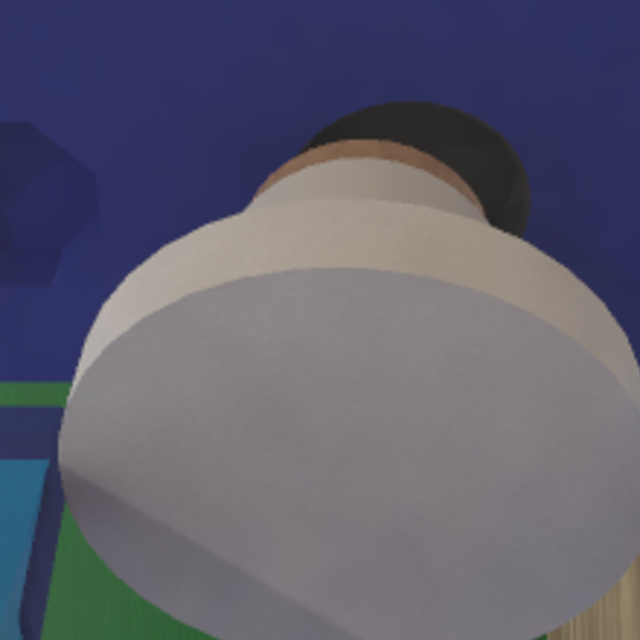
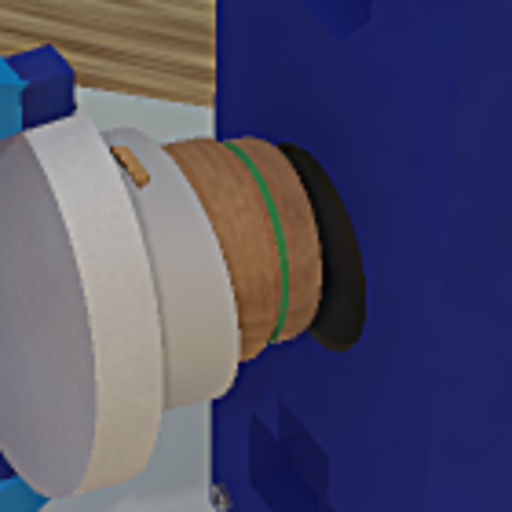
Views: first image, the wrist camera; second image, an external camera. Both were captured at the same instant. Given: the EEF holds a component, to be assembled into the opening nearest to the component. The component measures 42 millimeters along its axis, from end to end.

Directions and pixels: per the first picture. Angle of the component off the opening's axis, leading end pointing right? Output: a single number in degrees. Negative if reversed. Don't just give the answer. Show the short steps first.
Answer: Leading end at (365, 235)
30 mm back along its center line: (355, 411)
If it were straight, that would be at (375, 406)
The difference has a component of 21.2 px left
At about 9.61 px/mm, that's 21.2 / 9.61 = 2.2 mm
Its tail end leans asin(2.2 / 30) = 4° that way, so its leading end points right
Answer: 4
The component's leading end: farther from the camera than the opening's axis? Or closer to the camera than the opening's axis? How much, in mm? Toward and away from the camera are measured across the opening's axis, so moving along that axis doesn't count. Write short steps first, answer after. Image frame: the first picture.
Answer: The first picture: leading end at (365, 235), opening at (403, 210)
The second picture: leading end at (274, 236), opening at (311, 248)
Let g be the gap along the axis, d the offset away from the first picture's camera, and s the offset to the right in the first picture
s ≈ -4.9 mm
In the first picture it looks 2.6 mm out along the axis: 0.58 g + 0.82 d + 0.02 s = 2.6
In the second picture it looks 4.6 mm out along the axis: 0.91 g + 0.33 d + 0.24 s = 4.6
Solving: g = 6.9 mm, d = -1.6 mm
Answer: Closer, 1.6 mm
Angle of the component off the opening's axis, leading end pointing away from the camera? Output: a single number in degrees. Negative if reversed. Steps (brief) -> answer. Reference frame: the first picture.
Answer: If it were straight, the component would be seen about 36° from end-on
It's seen about 38° from end-on
Its tail end leans 38 - 36 = 2° farther from the camera, so its leading end points closer to the camera
Answer: -2
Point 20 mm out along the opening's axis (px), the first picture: (413, 310)
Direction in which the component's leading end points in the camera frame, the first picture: [0.11, -0.63, 0.77]
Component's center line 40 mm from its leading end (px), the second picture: (21, 295)
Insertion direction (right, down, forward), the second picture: [0.89, -0.31, 0.32]
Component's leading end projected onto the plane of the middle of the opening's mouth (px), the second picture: (315, 223)
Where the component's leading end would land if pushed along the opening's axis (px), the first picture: (363, 204)
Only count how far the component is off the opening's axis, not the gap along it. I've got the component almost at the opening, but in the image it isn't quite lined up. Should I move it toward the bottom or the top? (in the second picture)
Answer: bottom
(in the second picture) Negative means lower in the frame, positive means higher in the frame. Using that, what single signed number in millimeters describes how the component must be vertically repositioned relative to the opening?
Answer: -3.2 mm
